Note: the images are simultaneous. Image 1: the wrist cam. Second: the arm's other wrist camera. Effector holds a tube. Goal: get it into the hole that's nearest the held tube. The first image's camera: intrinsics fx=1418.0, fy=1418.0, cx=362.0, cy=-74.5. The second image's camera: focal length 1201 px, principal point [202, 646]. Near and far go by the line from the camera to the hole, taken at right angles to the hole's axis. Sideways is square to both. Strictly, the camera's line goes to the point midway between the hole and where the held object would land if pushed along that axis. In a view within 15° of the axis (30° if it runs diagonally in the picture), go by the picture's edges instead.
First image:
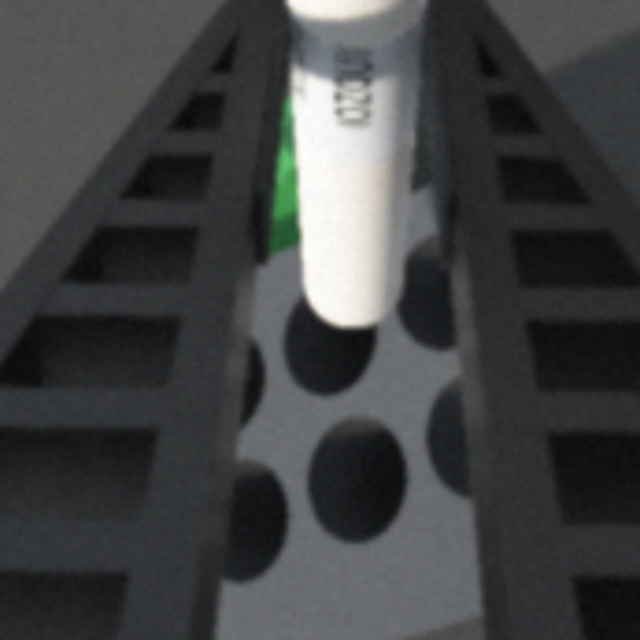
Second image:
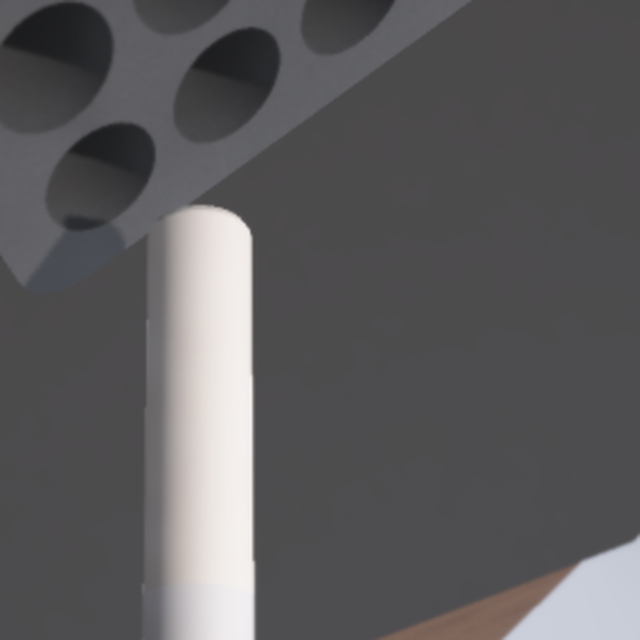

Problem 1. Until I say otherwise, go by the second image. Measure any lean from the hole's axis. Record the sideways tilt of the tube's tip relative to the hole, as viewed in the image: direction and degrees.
Right, 34°
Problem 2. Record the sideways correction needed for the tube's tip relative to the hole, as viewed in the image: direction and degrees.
Left, 34°
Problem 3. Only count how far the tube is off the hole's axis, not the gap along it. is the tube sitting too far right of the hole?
yes
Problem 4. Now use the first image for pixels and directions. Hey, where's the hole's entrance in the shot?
[444, 290]
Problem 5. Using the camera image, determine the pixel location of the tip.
[354, 282]
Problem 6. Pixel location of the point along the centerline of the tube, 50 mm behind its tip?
[355, 104]
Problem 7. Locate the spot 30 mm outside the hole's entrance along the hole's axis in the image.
[328, 250]
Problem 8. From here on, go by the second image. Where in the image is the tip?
[199, 231]
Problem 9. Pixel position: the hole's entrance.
[101, 178]
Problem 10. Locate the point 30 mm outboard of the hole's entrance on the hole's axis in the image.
[225, 336]
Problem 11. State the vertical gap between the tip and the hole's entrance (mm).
15 mm
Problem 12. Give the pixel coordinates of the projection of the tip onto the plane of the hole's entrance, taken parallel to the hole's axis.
[138, 155]
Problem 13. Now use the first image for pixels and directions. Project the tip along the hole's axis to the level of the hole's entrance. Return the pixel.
[410, 300]
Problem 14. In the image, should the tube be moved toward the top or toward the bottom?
Top
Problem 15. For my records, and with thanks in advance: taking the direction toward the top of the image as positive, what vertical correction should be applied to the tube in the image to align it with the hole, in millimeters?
+3 mm
